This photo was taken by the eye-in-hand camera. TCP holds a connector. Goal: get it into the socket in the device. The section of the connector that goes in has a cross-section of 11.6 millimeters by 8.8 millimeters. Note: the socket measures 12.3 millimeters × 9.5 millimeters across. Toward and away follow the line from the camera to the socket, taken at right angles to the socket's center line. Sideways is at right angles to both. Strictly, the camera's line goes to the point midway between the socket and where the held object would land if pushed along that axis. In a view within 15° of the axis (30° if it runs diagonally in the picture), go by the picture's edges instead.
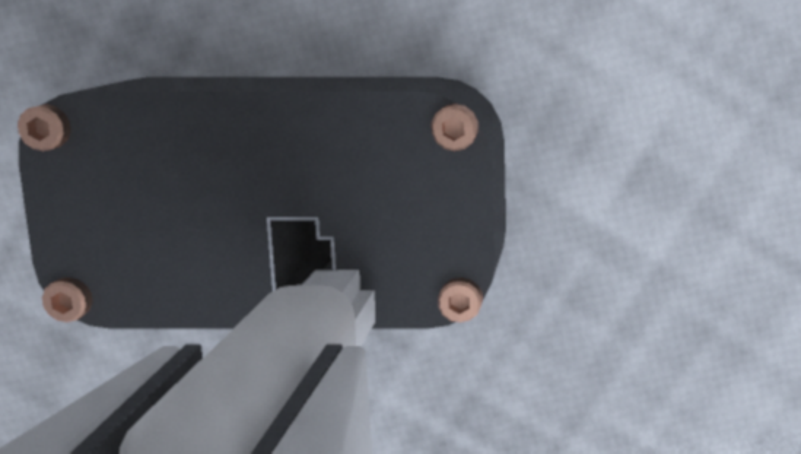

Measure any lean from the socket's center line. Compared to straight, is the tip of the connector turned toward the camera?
No

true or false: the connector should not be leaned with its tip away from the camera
true

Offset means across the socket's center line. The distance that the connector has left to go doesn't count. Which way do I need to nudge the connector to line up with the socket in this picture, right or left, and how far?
Left, 10.2 mm

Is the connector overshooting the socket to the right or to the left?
right

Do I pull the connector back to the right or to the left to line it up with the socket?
left
